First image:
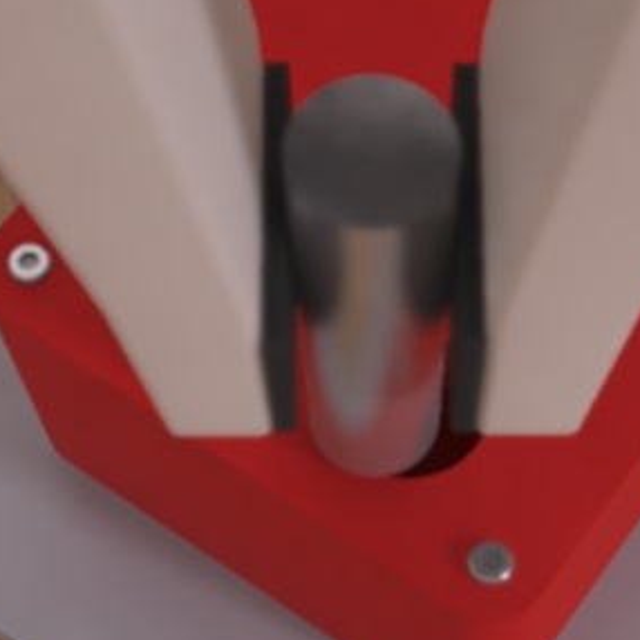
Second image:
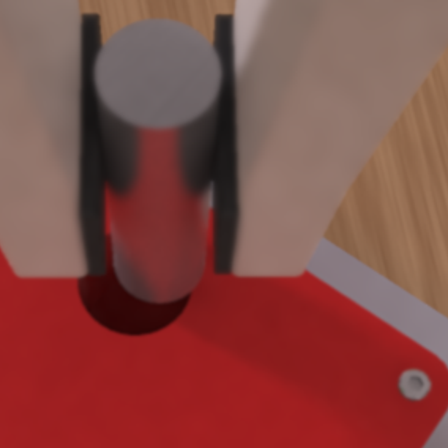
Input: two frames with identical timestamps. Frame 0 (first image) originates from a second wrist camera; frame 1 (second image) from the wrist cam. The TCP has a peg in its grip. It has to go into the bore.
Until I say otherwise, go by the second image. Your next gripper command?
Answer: Swing the peg's upper end 2° closer to the camera, pivoting on its bottom. Move the peg 3.4 mm left and 2.1 mm closer to the camera. Then push it straight in.
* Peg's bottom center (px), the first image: [374, 416]
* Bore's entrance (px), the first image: [408, 404]
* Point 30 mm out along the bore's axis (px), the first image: [414, 216]
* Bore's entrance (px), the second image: [135, 280]
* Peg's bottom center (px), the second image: [159, 260]
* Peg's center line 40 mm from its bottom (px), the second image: [158, 79]
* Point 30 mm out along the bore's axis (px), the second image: [128, 172]
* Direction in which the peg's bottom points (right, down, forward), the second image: [-0.02, 0.25, 0.97]
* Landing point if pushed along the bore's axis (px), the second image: [159, 265]
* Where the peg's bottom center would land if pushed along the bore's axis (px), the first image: [374, 424]
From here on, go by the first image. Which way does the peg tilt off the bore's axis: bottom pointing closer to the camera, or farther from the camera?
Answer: Farther
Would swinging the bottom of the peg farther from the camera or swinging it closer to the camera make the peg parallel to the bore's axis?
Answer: Closer
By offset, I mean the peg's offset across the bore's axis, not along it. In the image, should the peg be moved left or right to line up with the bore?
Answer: Right
